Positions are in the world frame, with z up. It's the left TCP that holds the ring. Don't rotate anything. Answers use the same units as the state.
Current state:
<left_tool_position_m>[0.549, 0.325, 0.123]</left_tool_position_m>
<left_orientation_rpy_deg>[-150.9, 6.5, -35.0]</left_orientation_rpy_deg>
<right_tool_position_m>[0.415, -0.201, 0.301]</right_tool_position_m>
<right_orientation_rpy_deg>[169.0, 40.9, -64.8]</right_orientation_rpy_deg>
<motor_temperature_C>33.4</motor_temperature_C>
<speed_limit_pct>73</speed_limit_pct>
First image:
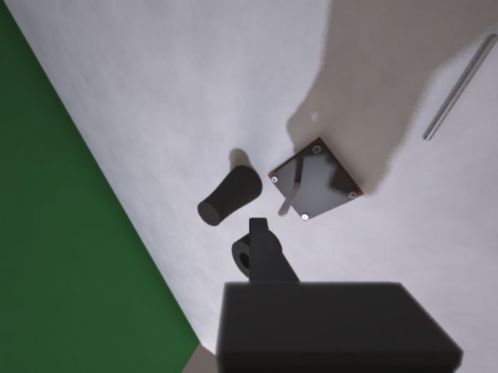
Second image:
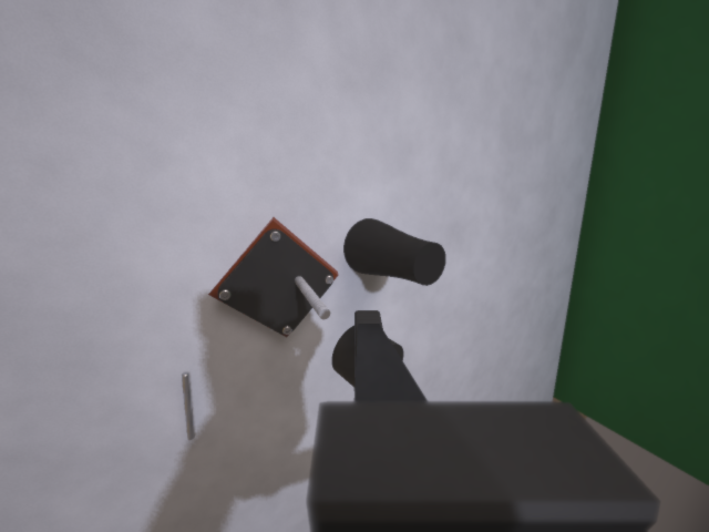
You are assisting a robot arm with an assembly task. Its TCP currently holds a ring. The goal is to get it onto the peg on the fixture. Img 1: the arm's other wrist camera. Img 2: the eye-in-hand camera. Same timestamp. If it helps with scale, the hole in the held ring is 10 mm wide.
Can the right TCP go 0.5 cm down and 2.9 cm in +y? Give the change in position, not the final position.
[0.000, 0.029, -0.005]
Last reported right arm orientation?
[169.0, 40.9, -64.8]
